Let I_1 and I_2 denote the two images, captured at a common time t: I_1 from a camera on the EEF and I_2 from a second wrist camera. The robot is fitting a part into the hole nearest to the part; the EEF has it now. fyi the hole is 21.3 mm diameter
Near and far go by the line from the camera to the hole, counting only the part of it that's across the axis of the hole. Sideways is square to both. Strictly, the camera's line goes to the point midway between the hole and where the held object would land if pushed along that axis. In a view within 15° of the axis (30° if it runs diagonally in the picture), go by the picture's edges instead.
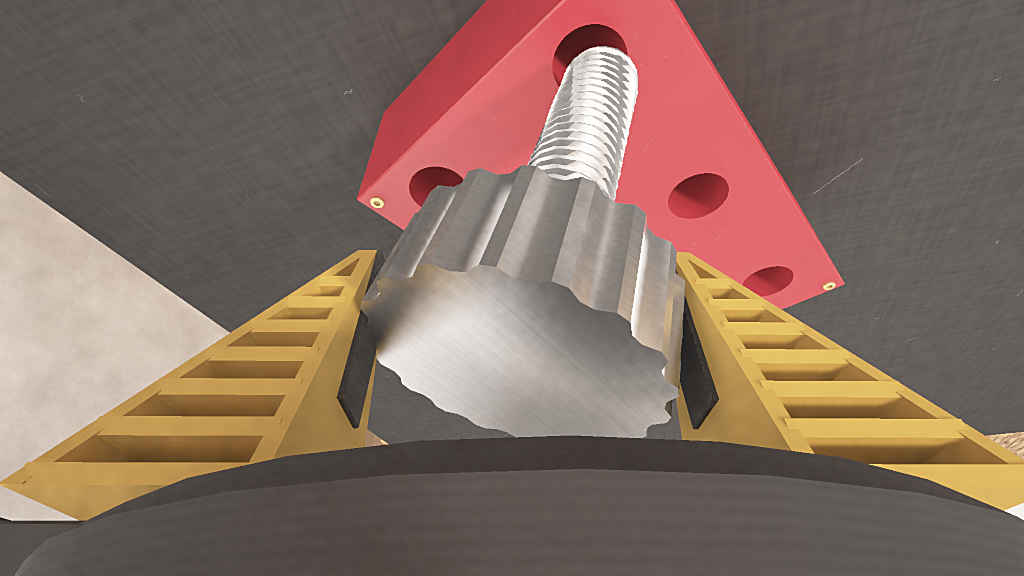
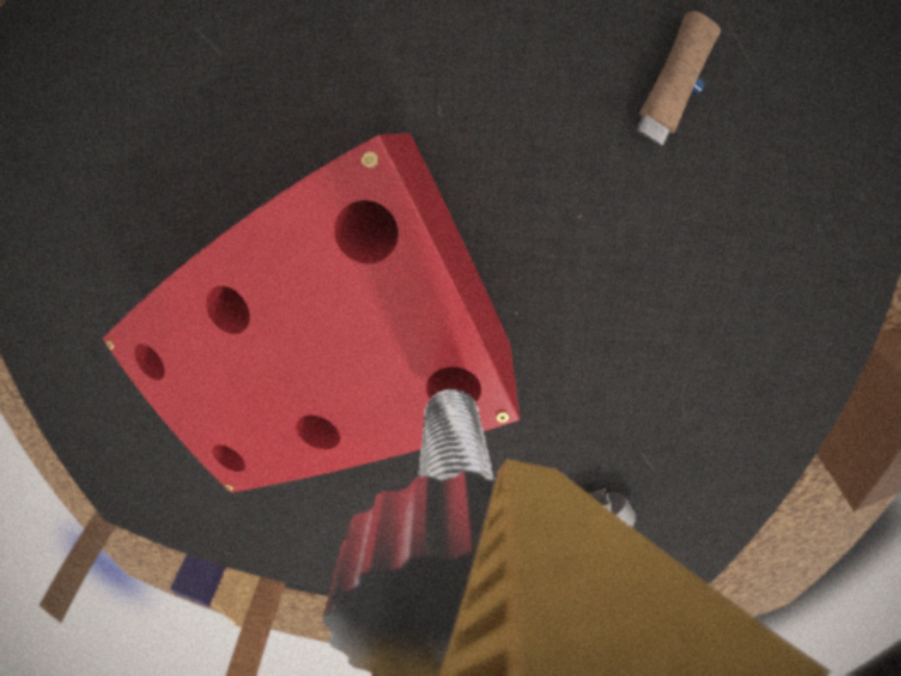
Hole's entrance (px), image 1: (589, 63)
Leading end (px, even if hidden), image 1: (601, 82)
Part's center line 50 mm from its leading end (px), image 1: (563, 201)
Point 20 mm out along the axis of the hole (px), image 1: (598, 100)
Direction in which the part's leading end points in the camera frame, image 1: [0.27, -0.75, 0.61]
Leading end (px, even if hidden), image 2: (451, 413)
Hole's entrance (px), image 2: (453, 389)
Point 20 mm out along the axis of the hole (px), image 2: (450, 425)
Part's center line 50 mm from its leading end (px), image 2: (457, 500)
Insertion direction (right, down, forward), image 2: [0.06, -0.50, 0.86]
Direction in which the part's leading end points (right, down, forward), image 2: [-0.03, -0.26, 0.97]
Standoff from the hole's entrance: 11.4 mm
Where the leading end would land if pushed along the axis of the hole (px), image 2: (453, 393)
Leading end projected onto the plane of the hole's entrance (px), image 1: (596, 62)
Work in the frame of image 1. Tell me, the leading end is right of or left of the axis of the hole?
Right
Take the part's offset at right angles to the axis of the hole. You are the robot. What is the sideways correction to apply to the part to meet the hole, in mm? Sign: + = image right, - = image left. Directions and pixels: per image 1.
-1.9 mm
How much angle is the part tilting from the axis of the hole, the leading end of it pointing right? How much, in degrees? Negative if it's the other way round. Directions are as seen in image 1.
15
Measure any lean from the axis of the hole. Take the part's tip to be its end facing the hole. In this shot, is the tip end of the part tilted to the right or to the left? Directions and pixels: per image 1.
It's tilted to the right.
